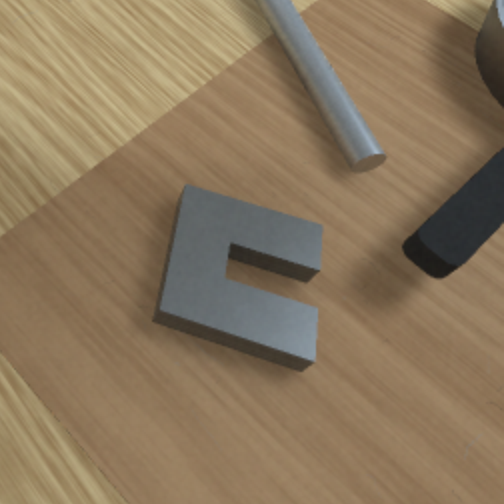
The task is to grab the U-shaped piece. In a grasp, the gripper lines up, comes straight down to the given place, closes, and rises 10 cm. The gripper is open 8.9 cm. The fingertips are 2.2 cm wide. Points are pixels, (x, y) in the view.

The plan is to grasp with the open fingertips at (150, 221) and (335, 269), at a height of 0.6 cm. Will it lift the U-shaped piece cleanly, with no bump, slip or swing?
Yes
